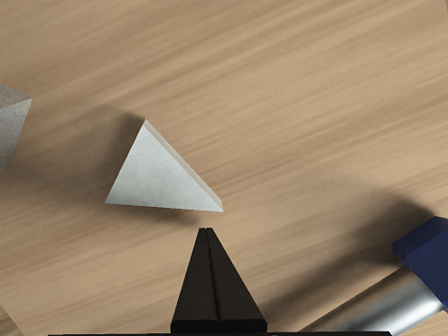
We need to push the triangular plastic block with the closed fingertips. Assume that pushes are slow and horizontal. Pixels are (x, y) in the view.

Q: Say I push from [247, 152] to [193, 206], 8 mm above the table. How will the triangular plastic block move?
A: It slides, and turns clockwise by about 30° (seen from above).
